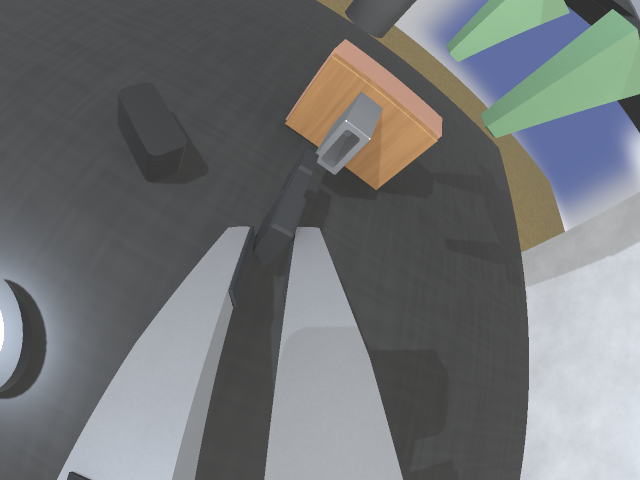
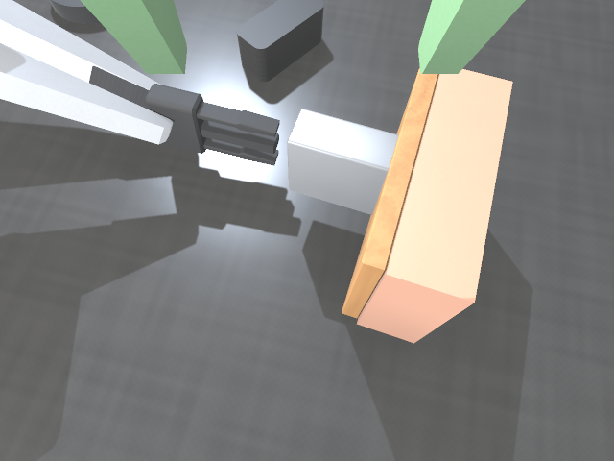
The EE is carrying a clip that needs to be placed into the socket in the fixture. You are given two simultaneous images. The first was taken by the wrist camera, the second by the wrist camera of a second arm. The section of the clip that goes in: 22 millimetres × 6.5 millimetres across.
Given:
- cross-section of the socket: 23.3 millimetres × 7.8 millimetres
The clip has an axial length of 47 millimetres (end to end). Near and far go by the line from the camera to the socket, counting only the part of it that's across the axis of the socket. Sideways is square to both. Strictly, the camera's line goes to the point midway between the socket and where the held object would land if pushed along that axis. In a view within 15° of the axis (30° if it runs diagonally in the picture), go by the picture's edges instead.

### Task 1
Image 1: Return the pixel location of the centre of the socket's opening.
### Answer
(339, 149)

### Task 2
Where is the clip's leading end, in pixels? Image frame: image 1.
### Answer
(302, 165)

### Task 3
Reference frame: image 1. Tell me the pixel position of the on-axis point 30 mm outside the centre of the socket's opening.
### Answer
(318, 191)

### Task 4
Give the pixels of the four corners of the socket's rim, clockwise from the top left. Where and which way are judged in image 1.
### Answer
(346, 128), (361, 139), (332, 168), (319, 159)

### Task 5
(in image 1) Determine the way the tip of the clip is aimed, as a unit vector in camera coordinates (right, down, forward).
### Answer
[0.22, -0.77, 0.60]

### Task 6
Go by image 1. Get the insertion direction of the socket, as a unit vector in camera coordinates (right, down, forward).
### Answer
[0.32, -0.75, 0.58]

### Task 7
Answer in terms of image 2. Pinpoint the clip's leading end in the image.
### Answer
(277, 144)

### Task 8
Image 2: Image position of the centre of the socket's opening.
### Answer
(294, 152)

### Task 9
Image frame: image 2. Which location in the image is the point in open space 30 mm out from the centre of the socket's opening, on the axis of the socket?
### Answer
(213, 128)

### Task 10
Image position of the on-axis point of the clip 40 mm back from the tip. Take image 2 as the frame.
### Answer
(175, 119)

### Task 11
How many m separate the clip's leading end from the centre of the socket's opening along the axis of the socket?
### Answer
0.0103 m

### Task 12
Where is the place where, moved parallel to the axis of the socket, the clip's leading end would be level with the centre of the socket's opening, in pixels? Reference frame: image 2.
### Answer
(302, 151)

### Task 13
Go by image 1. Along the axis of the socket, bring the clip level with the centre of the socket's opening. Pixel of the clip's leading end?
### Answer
(310, 152)

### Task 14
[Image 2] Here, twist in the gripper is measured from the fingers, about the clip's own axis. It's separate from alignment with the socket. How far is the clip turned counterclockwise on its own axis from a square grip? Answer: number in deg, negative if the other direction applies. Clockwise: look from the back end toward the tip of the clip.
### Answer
-30

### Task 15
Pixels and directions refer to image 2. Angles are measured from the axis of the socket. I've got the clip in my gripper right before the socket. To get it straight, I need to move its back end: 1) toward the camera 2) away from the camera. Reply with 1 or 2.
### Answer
2

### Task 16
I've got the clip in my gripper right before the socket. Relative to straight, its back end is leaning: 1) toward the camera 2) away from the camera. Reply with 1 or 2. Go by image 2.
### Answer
1

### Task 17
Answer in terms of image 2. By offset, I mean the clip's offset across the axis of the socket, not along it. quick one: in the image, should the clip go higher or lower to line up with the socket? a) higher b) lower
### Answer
b

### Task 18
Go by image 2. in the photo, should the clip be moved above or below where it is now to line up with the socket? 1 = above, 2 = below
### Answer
2

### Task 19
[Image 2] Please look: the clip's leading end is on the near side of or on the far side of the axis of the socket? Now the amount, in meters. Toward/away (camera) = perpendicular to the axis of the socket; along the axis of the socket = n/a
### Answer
far side, 0.0149 m

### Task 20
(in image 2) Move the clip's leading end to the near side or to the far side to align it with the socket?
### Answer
near side

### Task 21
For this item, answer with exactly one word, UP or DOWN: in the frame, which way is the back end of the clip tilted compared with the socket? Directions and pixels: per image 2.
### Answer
DOWN

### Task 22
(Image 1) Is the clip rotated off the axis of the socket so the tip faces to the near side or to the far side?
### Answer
far side

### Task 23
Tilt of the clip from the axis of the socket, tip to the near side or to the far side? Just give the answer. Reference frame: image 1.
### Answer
far side
